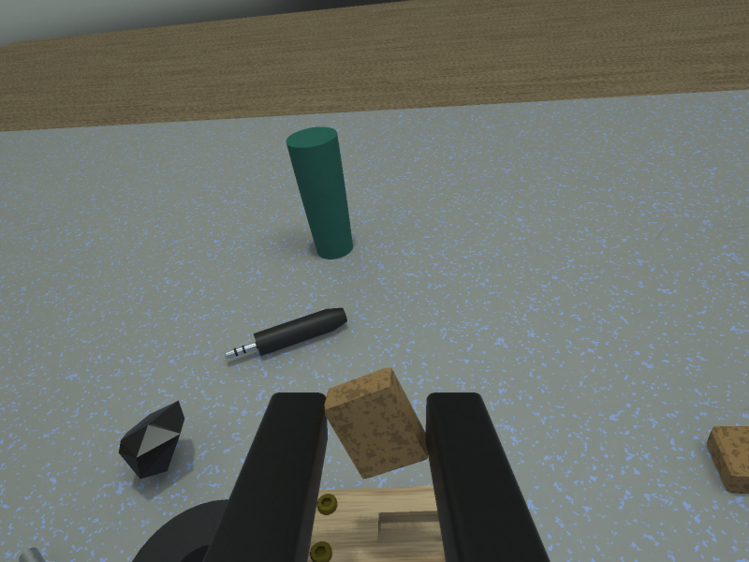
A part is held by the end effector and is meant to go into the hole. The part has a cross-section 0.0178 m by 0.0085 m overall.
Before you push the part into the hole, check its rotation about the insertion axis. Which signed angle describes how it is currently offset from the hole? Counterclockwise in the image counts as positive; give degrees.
+2°

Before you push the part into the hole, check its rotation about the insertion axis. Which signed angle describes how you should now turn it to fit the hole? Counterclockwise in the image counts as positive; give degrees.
-2°

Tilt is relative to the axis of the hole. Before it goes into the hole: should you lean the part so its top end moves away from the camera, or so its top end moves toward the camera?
toward

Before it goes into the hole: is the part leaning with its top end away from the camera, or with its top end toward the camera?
away

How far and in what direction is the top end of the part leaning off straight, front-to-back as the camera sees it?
18° away from the camera

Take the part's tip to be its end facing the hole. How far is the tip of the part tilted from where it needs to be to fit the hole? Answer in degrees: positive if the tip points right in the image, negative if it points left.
+16°

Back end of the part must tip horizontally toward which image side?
Right
